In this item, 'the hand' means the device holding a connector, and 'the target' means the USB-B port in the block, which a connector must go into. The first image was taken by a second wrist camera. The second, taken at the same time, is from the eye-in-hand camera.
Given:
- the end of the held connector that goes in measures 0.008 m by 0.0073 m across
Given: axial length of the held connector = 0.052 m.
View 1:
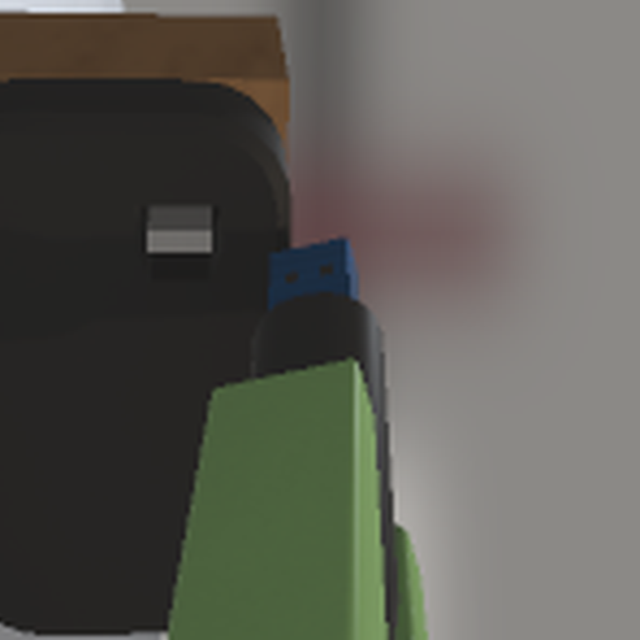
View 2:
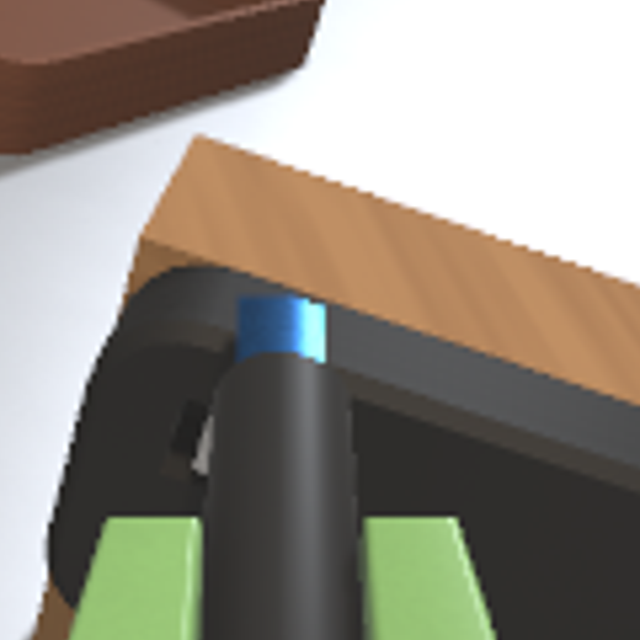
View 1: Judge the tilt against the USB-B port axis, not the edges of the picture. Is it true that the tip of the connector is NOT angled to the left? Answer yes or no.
yes
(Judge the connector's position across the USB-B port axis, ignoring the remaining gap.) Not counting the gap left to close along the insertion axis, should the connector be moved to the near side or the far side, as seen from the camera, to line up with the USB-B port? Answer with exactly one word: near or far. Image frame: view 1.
near
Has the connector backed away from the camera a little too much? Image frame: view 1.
Yes
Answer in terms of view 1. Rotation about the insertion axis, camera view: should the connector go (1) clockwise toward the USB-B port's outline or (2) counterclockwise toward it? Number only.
1
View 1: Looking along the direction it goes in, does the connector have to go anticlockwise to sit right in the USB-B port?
No
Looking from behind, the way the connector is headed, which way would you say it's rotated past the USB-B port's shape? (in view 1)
Counterclockwise.
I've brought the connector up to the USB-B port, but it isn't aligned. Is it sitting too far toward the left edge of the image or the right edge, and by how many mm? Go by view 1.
The right edge, 13.9 mm
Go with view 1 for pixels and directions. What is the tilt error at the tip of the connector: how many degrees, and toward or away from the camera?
9° toward the camera
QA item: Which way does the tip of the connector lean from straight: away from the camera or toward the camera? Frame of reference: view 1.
The tip leans 9° toward the camera.
